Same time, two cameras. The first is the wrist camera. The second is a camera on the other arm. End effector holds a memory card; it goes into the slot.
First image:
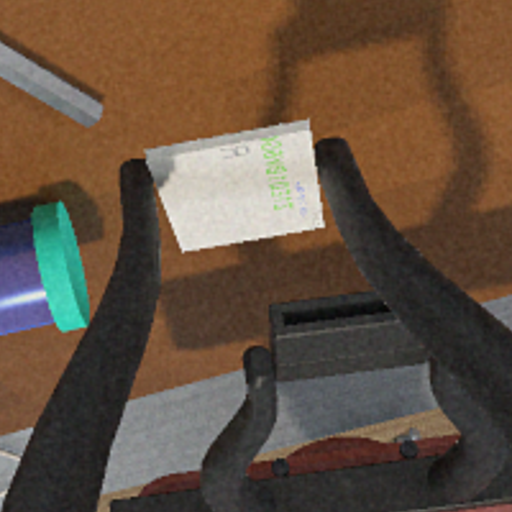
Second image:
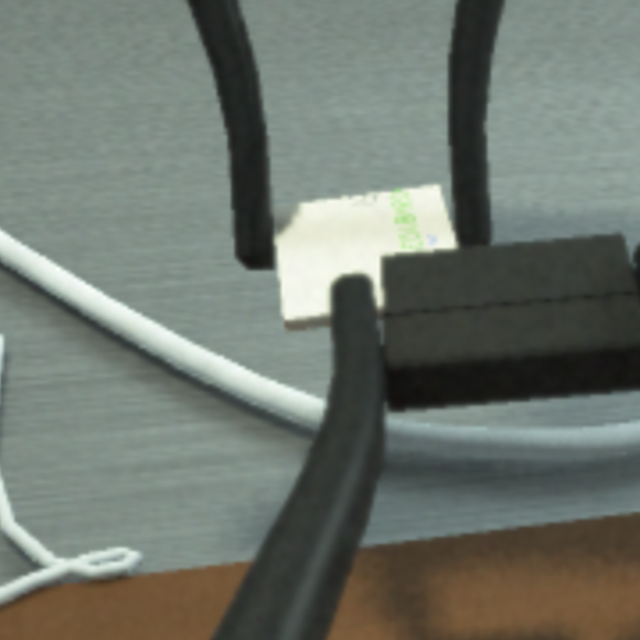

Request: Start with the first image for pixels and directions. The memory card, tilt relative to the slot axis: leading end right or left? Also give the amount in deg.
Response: right, 5°
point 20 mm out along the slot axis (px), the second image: x=491, y=189
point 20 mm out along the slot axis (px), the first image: x=360, y=261
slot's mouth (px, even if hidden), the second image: x=503, y=266
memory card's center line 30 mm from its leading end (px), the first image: x=228, y=146

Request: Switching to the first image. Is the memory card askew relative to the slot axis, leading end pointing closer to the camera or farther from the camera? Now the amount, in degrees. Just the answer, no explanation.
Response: farther, 1°
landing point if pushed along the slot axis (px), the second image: x=379, y=359

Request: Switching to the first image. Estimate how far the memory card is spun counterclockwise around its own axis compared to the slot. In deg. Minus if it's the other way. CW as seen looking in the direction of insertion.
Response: 0

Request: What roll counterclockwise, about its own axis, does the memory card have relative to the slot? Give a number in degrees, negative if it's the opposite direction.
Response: 0

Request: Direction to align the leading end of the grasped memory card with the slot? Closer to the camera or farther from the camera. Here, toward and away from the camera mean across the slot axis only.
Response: closer

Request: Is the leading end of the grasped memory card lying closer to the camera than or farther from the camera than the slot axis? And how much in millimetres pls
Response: farther, 8.2 mm
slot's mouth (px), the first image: x=354, y=309
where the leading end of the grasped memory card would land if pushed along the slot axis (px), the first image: x=253, y=261
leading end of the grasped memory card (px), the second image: x=378, y=313
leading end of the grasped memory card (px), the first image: x=252, y=234
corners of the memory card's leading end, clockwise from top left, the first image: x=181, y=241, x=322, y=216, x=324, y=227, x=182, y=252

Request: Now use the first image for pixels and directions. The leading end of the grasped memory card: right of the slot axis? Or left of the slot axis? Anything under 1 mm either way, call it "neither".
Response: left
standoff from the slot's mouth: 10.9 mm

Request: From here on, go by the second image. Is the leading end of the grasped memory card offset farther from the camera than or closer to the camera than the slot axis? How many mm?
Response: farther, 11.5 mm

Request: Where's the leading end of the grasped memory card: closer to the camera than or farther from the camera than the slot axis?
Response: farther
